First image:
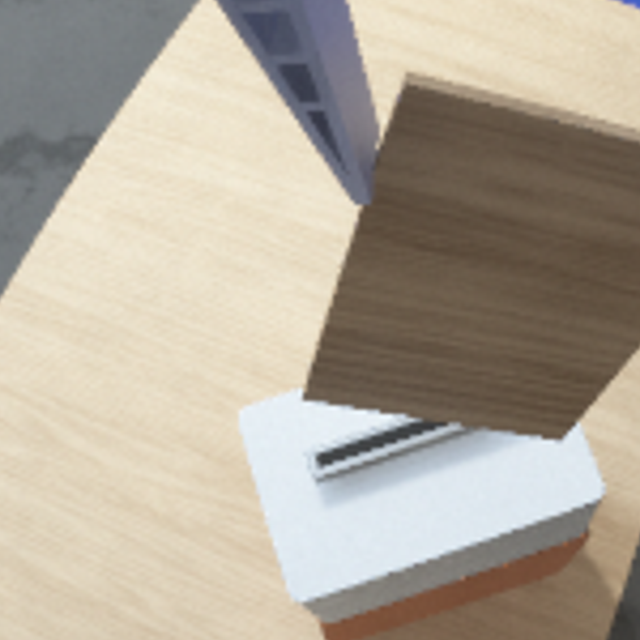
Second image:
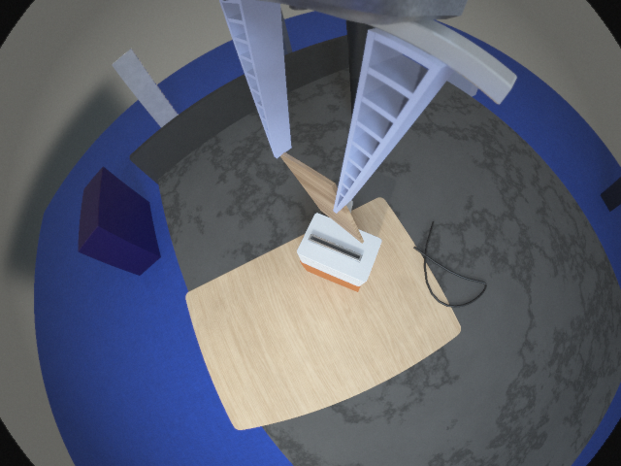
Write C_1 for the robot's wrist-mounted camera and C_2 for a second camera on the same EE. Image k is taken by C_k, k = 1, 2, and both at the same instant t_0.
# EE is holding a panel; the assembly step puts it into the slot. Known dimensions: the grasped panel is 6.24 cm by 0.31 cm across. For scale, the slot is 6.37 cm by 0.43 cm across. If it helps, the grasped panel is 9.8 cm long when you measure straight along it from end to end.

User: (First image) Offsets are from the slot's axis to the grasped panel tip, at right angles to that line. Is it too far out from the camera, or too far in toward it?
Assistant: Too far in toward the camera, 12.3 mm.
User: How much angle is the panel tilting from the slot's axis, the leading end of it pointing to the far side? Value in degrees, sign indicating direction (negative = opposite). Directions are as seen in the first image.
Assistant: -7
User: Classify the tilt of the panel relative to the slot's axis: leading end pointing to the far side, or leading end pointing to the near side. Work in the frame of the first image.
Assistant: Near side
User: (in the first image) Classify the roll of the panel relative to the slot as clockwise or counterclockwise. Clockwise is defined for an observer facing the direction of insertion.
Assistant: Clockwise
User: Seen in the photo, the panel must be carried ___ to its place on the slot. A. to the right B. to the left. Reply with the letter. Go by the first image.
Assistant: B
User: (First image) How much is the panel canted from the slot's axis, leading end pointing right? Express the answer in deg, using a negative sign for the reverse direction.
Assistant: -18
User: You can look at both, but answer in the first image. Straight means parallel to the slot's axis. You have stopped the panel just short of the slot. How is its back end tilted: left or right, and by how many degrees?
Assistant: Right, 18°
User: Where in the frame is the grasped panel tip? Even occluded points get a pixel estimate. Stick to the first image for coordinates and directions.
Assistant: (435, 416)
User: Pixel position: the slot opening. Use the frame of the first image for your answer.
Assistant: (425, 425)
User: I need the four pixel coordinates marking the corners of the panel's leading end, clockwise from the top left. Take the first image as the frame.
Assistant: (302, 388), (561, 430), (561, 441), (301, 400)
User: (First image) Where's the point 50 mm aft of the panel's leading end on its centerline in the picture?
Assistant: (503, 296)
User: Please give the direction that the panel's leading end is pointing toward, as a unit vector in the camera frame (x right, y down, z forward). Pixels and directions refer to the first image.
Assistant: [-0.36, 0.46, 0.82]
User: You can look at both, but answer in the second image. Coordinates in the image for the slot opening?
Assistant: (335, 247)
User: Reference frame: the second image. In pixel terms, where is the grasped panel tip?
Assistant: (341, 224)
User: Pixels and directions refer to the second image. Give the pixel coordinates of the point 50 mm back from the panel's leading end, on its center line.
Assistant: (325, 200)
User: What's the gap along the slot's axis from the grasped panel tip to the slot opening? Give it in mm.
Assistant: Unclear at this size: about 32 to 60 mm. A closer look would settle it.
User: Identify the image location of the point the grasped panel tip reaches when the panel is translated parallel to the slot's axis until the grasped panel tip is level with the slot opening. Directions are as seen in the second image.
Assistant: (339, 238)
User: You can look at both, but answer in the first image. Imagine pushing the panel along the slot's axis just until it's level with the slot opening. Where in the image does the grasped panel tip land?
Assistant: (441, 466)
